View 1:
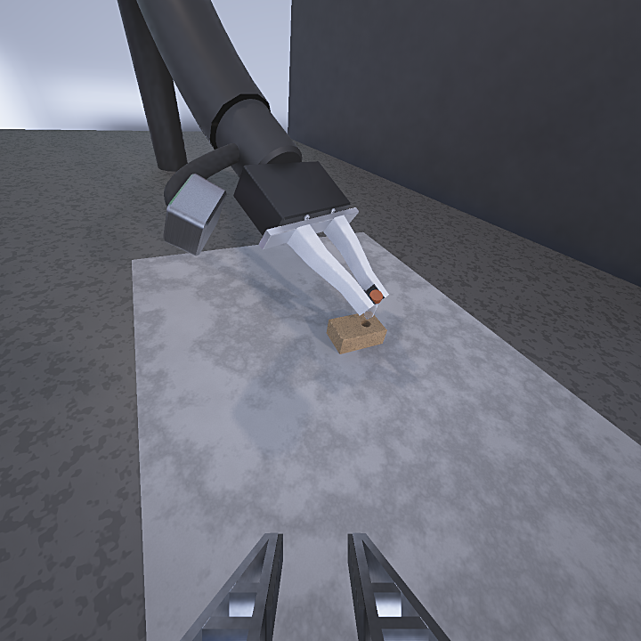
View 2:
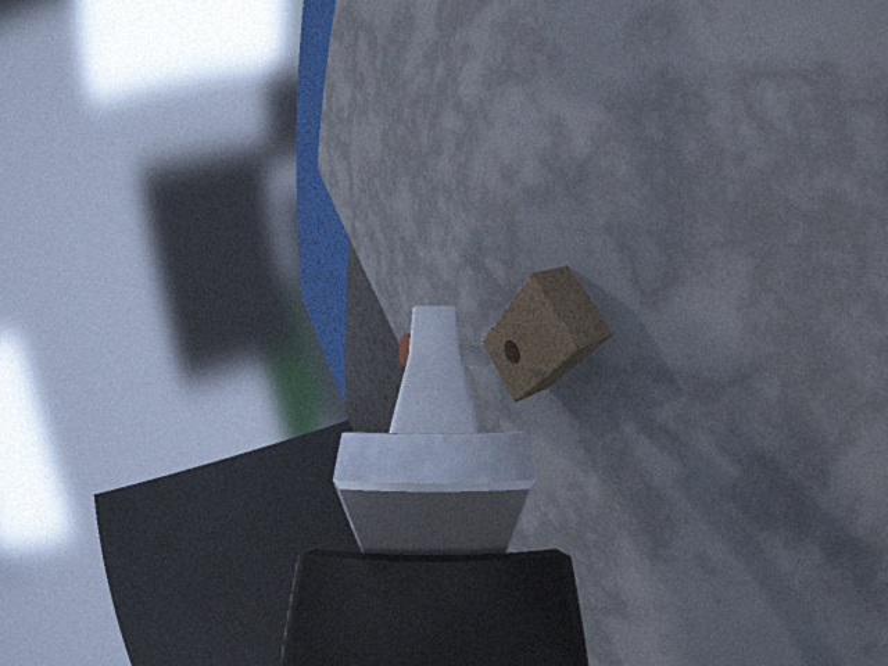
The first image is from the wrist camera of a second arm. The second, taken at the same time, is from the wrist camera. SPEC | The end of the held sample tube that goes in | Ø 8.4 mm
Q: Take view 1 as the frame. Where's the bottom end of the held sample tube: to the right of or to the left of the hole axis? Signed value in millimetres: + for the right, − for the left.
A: 0

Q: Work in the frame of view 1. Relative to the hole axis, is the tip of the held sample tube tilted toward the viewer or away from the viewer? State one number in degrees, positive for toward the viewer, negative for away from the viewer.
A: -19
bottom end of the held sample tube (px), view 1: x=366, y=318
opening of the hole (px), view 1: x=365, y=323
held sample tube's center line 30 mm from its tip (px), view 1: x=374, y=300
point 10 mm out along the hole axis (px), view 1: x=368, y=315
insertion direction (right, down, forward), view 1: [-0.10, 0.75, 0.66]
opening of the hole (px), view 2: x=512, y=352
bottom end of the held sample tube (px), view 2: x=499, y=356
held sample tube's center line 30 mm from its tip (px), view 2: x=425, y=351
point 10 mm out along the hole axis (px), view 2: x=490, y=359
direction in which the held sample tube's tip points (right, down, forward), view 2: [0.89, 0.09, 0.44]
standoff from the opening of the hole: 6 mm
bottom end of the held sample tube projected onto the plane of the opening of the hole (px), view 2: x=512, y=352
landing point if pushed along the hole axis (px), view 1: x=365, y=323
